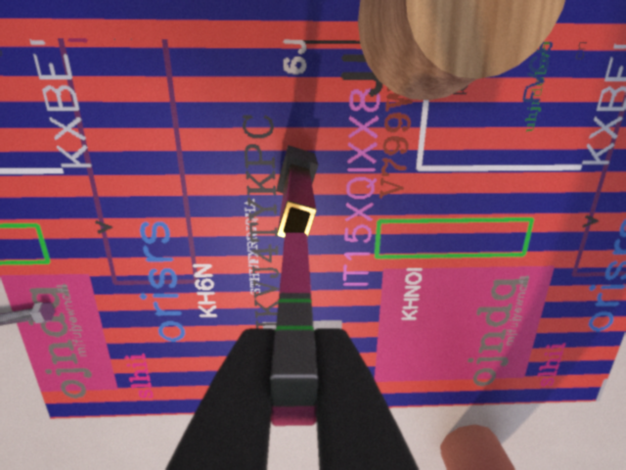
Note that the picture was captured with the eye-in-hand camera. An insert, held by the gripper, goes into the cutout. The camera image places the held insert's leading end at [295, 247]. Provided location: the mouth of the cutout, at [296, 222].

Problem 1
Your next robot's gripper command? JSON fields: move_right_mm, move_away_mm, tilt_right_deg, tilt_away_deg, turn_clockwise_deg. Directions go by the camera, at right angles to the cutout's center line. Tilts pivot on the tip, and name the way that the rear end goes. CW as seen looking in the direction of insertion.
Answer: {"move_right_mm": 0.2, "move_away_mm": 0.1, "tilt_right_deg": 0, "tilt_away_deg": 0, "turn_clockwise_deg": 16}
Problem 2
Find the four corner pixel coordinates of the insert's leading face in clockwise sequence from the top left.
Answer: [284, 232], [307, 232], [306, 261], [284, 261]
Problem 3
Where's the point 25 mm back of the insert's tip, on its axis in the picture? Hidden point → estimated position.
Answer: [295, 296]
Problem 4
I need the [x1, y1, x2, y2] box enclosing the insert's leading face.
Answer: [284, 232, 307, 261]
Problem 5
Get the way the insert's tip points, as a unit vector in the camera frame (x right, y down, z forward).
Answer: [-0.04, -0.36, 0.93]
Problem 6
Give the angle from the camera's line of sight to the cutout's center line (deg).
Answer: 19.2
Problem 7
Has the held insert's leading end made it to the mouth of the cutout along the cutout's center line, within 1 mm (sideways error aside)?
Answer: no
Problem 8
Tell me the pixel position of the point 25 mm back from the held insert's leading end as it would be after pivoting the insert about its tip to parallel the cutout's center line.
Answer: [295, 296]
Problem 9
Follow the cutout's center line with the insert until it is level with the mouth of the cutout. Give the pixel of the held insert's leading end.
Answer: [296, 222]
